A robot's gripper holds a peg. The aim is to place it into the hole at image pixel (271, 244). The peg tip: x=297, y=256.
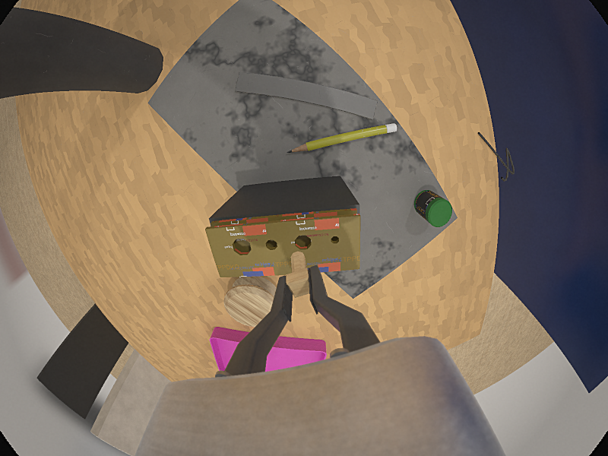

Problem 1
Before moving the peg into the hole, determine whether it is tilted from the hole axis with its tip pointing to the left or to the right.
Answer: left
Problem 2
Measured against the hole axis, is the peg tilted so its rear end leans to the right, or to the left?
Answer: right
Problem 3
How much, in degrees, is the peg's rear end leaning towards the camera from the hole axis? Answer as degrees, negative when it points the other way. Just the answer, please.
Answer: -6
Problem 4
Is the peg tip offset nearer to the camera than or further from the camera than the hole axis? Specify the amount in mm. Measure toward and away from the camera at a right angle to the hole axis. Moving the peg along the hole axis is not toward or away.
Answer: 9.1 mm nearer
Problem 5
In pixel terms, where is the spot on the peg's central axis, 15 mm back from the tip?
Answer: x=299, y=272
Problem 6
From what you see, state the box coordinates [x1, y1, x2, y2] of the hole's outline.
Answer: [265, 239, 277, 250]
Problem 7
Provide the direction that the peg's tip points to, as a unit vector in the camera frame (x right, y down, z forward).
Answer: [-0.09, -0.52, 0.85]
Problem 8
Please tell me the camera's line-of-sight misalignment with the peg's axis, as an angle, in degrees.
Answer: 39
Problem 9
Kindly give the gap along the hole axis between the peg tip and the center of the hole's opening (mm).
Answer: 24.3
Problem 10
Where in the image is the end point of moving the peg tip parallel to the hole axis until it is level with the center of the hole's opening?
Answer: x=299, y=239
